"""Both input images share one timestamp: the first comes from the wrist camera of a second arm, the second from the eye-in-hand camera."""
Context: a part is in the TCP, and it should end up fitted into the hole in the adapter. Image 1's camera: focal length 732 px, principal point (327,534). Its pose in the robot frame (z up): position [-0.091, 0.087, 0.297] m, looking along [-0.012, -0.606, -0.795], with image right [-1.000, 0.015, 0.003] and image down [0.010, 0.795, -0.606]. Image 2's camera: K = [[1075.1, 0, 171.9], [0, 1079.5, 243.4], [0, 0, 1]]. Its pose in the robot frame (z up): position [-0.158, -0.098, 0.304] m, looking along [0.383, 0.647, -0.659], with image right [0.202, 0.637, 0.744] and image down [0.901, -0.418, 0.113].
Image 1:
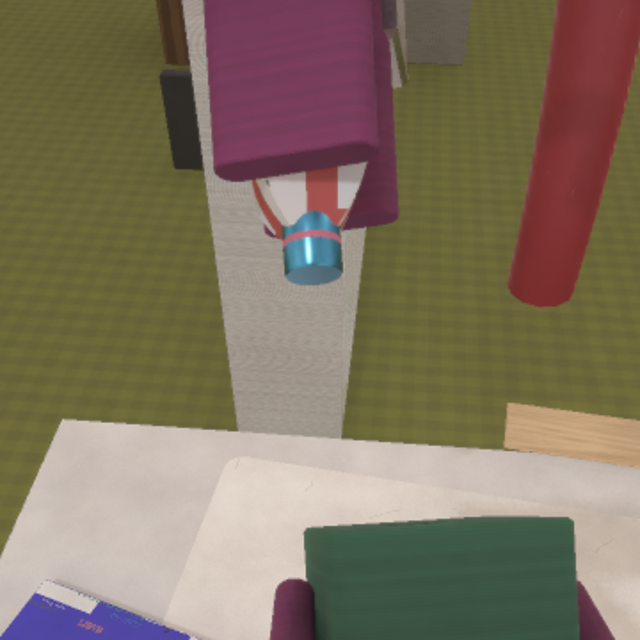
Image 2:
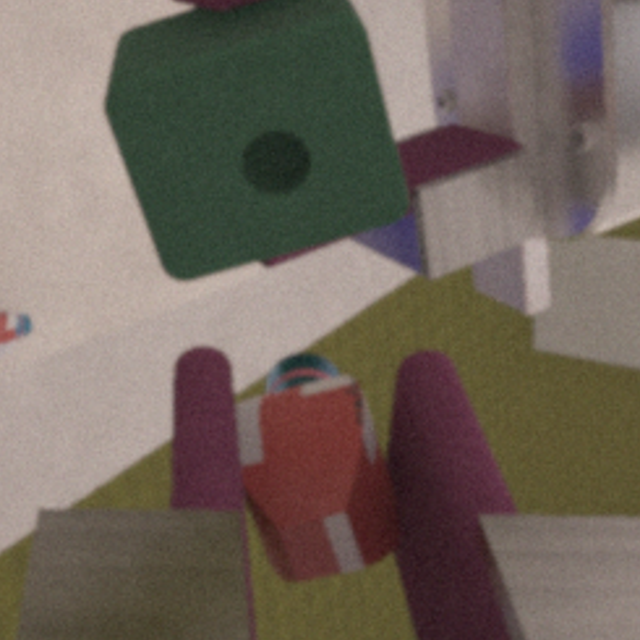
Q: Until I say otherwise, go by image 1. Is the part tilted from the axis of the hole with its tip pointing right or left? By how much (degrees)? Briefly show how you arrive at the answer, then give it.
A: Tip at (314,275)
10 mm back along its center line: (309,209)
If it were straight, that would be at (310,208)
The difference has a component of 0.7 px left
At about 6.62 px/mm, that's 0.7 / 6.62 = 0.1 mm
Its back end leans asin(0.1 / 10) = 1° that way, so its tip points right
Final answer: Right, 1 degree

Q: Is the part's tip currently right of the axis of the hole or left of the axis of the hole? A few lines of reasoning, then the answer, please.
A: Tip at (314,275), hole at (413,523)
Gap along the axis ≈ 38.2 mm
Pushed straight in, it lands at (329,528)
Its miss has a component of 84.1 px left
Scale that way ≈ 6.6 px/mm
Offset = 84.1 / 6.6 = 12.7 mm
Final answer: Left

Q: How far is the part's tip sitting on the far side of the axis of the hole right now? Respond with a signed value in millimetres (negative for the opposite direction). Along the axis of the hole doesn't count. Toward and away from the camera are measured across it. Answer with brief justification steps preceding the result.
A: Image 1: tip at (314,275), hole at (413,523)
Image 2: tip at (302,381), hole at (275,164)
Let g be the gap along the axis, d the offset away from image 1's camera, and s the offset to the right in image 1
s ≈ -12.7 mm
In image 1 it looks 38.1 mm out along the axis: 1.0 g + 0.03 d = 38.1
In image 2 it looks -1.8 mm across the axis (right is positive): -1.0 d + 0.09 s = -1.8
Solving: g = 38.1 mm, d = 0.7 mm
Final answer: 0.7

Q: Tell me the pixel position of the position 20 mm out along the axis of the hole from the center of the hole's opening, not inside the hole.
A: (405,390)

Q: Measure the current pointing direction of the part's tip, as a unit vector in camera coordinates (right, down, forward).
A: [0.07, 1.00, 0.00]

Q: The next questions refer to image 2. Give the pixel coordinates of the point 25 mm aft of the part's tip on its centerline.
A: (318,524)

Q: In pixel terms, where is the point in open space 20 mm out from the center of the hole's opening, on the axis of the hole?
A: (286,221)

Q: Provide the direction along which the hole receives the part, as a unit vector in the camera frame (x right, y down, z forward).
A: [0.01, -0.44, 0.90]

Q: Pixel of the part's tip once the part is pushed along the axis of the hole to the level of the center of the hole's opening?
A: (278,242)
